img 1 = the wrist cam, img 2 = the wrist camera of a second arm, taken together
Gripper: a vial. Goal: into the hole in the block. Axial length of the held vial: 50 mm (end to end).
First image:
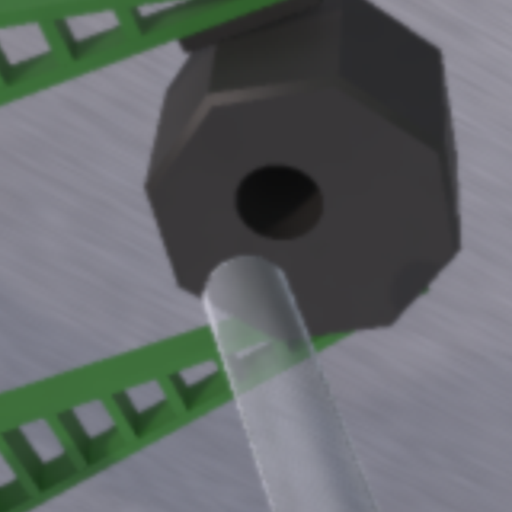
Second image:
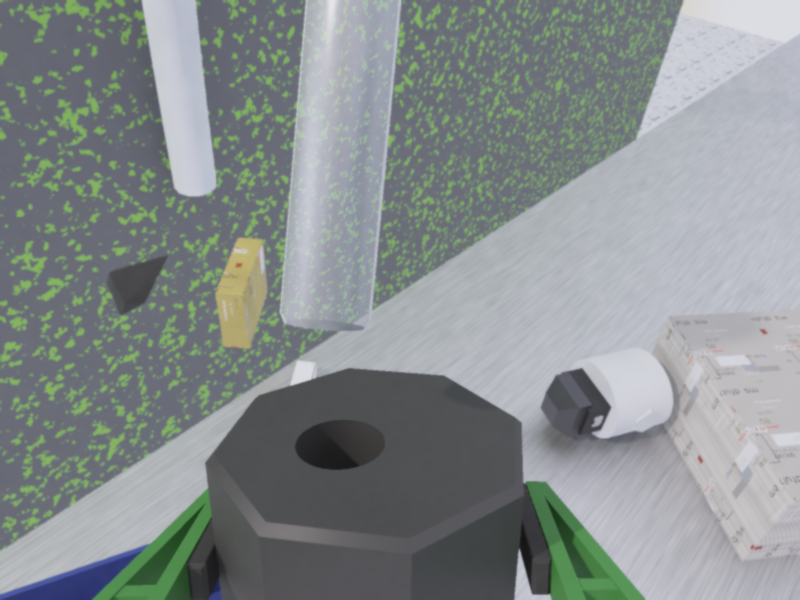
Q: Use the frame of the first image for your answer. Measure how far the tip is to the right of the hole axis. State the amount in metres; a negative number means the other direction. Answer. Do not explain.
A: -0.0030
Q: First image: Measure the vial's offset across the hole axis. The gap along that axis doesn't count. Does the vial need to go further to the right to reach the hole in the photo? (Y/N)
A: Y
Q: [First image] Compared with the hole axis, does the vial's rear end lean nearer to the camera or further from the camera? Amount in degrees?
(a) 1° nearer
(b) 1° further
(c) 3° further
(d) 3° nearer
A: d
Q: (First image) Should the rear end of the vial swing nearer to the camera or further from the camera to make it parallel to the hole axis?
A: Further
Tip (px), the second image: [324, 324]
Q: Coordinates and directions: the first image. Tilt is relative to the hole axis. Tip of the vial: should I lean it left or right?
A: Right.
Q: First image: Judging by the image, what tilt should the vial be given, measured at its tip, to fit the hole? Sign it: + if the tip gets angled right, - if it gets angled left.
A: 17°
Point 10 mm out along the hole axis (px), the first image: [274, 251]
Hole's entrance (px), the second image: [340, 443]
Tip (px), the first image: [243, 288]
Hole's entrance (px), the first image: [279, 203]
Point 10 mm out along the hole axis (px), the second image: [338, 369]
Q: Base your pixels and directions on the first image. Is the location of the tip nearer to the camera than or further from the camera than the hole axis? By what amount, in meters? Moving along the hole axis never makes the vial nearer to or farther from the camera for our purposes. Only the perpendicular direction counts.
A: 0.0005 m further
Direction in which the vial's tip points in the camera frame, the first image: [-0.28, -0.70, 0.65]
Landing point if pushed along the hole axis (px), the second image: [330, 456]
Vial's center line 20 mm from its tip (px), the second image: [341, 138]
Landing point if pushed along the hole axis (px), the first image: [254, 203]
